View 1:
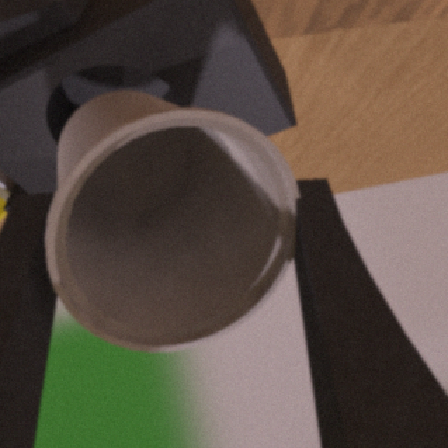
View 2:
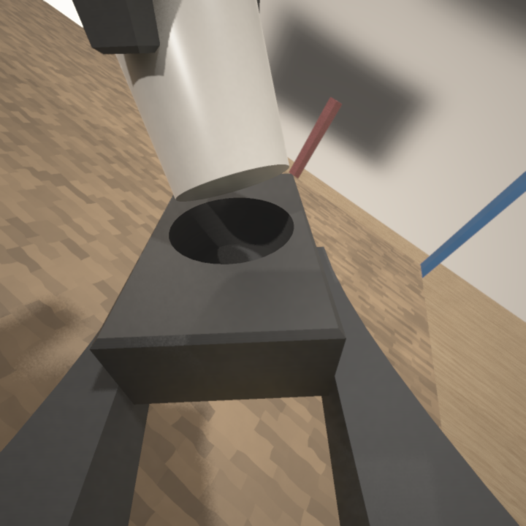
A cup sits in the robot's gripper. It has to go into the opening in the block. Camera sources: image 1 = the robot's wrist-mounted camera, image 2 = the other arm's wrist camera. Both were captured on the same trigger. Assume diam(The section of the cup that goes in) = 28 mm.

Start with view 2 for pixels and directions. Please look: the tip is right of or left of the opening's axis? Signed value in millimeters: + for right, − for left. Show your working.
Tip at (233, 184), opening at (232, 224)
Gap along the axis ≈ 9.9 mm
Pushed straight in, it lands at (237, 220)
Its miss has a component of 5.2 px right
Scale that way ≈ 3.82 px/mm
Offset = 5.2 / 3.82 = 1.4 mm
Final answer: 1.4

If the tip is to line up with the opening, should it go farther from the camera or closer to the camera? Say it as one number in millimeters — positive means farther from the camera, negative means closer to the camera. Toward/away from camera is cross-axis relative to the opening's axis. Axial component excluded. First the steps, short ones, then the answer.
View 2: tip at (233, 184), opening at (232, 224)
View 1: tip at (126, 156), opening at (119, 126)
Let g be the gap along the axis, d the offset away from view 2's camera, and s the offset to the right in view 2
s ≈ 1.4 mm
In view 2 it looks 9.5 mm out along the axis: 0.86 g + 0.51 d - 0.01 s = 9.5
In view 1 it looks 6.2 mm out along the axis: 0.66 g - 0.55 d + 0.51 s = 6.2
Solving: g = 9.9 mm, d = 1.9 mm
Final answer: -1.9

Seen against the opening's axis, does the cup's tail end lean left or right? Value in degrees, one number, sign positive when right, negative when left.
-11

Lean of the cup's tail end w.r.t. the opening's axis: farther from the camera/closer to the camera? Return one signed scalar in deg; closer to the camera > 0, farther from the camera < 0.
-31
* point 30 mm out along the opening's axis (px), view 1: (104, 231)
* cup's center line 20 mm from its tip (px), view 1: (147, 186)
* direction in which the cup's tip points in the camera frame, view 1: [-0.35, -0.35, 0.87]
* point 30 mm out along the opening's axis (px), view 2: (216, 85)
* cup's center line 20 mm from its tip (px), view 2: (207, 97)
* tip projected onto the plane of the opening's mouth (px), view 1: (130, 126)

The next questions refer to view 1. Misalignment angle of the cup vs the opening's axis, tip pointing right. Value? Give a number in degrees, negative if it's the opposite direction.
-12

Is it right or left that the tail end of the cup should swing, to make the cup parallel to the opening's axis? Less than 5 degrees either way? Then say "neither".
left
